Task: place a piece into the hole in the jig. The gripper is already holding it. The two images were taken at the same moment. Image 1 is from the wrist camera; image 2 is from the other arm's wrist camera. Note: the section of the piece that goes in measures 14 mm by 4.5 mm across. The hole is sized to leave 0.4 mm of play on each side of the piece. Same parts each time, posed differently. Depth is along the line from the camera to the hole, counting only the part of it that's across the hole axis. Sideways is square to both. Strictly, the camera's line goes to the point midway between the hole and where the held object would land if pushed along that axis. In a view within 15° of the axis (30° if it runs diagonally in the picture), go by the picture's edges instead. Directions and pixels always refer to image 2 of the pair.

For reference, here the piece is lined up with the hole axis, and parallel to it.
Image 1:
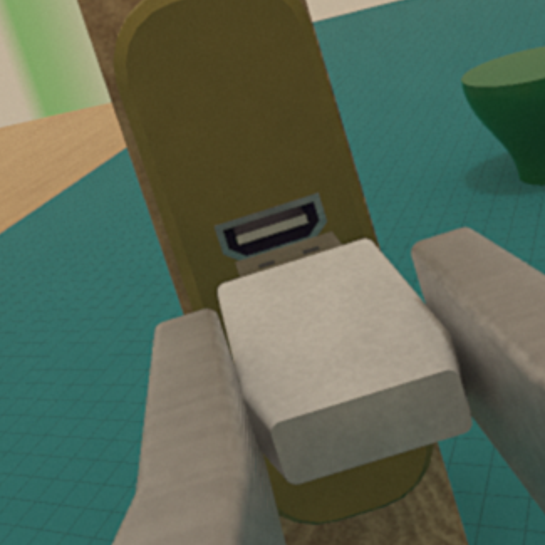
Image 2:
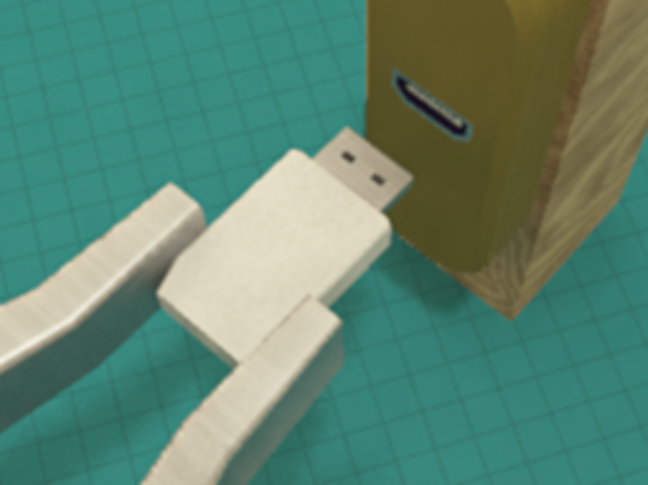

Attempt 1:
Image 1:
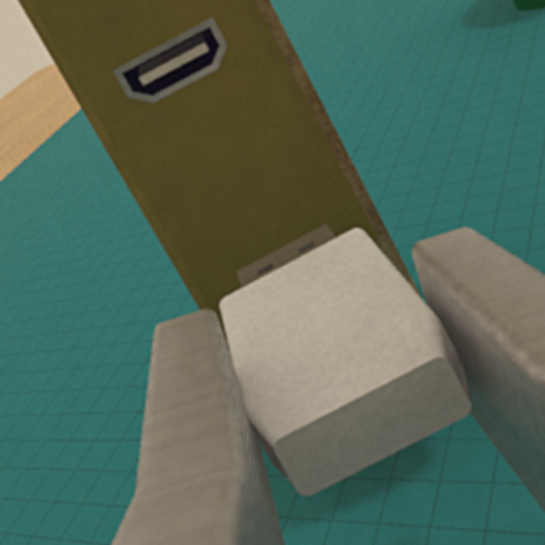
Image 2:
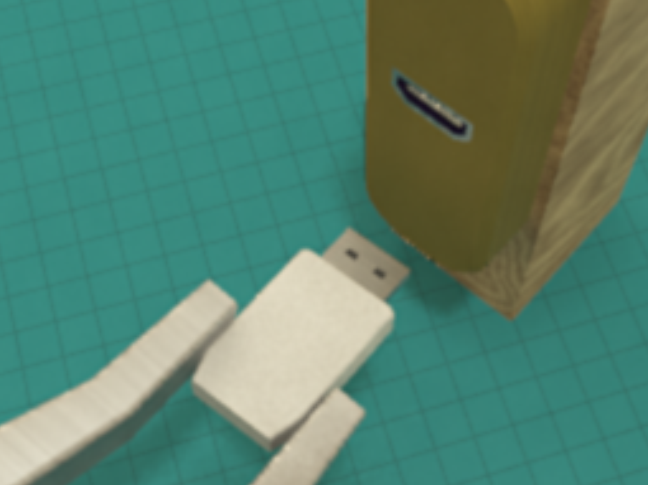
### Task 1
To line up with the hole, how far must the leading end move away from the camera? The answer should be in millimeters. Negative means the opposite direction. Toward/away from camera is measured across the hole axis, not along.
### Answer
-26.9
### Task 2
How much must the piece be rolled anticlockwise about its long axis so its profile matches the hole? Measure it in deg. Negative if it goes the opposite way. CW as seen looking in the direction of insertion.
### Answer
-1
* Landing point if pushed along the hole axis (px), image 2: (429, 202)
